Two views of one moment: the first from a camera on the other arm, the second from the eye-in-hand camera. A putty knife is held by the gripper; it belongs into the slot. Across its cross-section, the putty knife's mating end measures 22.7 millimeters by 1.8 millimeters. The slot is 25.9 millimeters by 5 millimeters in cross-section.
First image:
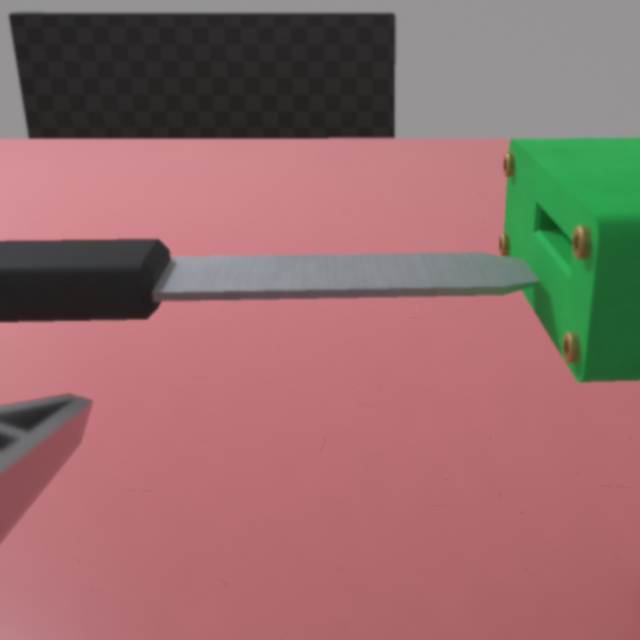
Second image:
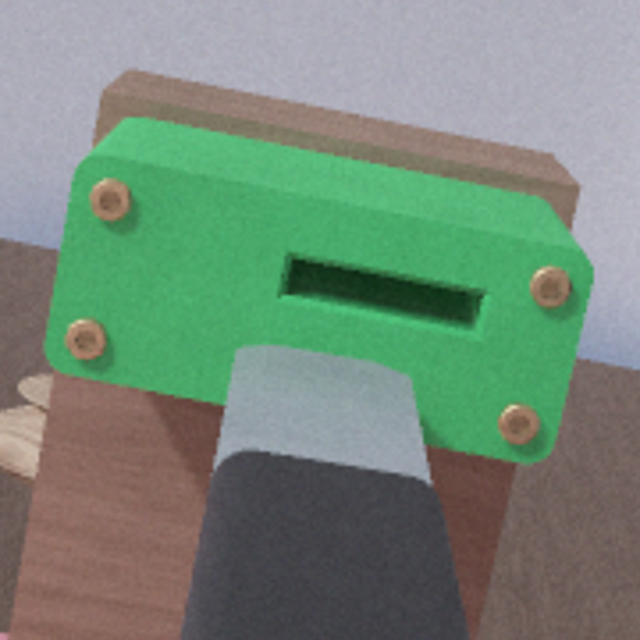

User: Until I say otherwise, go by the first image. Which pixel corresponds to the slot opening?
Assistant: (551, 237)
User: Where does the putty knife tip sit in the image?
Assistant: (530, 271)
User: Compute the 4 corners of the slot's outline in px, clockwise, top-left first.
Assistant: (536, 206), (571, 245), (568, 272), (534, 230)
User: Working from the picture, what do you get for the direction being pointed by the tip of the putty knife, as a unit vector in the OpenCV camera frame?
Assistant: [1.00, -0.02, 0.07]
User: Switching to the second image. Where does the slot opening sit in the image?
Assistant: (384, 296)
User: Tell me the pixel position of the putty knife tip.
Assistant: (322, 356)
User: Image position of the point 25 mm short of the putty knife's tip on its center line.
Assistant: (322, 399)
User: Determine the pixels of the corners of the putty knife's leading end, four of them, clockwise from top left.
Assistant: (270, 344), (375, 361), (374, 368), (269, 350)
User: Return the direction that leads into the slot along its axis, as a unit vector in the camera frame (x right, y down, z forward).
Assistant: [0.01, -0.25, 0.97]
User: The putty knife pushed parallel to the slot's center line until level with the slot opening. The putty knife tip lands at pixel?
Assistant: (322, 353)
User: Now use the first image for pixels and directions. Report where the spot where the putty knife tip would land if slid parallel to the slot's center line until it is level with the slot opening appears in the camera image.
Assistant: (539, 271)
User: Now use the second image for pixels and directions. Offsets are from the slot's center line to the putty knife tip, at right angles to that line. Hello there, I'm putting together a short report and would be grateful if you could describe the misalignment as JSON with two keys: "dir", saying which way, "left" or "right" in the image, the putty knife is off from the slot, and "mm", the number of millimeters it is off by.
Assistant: {"dir": "left", "mm": 8}
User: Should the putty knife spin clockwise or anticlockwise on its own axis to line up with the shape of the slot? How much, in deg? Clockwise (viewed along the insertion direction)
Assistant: 2 deg clockwise
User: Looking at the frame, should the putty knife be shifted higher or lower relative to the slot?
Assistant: Higher
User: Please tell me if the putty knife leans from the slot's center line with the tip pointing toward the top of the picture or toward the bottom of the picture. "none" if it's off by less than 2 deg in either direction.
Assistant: none
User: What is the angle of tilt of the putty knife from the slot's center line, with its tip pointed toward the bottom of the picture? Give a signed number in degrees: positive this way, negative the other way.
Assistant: 0
